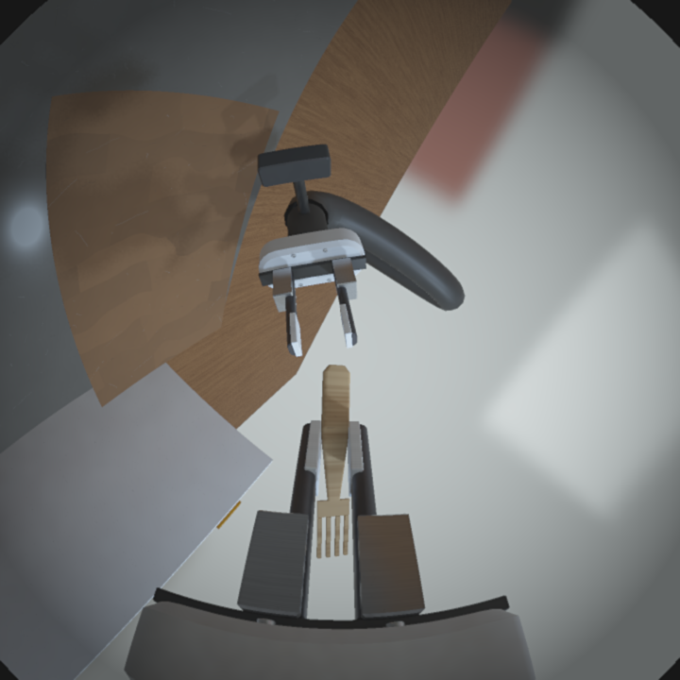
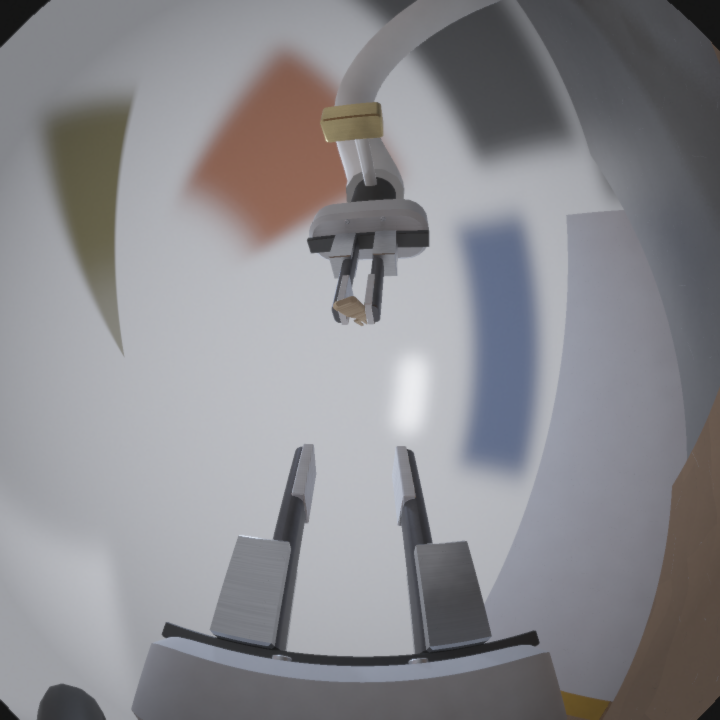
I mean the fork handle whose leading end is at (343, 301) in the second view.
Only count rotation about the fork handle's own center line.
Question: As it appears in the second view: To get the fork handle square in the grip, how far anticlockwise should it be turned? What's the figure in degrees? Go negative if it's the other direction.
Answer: -18

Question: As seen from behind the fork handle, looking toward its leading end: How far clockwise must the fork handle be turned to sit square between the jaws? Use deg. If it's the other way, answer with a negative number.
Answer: -18

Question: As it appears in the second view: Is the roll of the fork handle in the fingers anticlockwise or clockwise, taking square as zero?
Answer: Anticlockwise
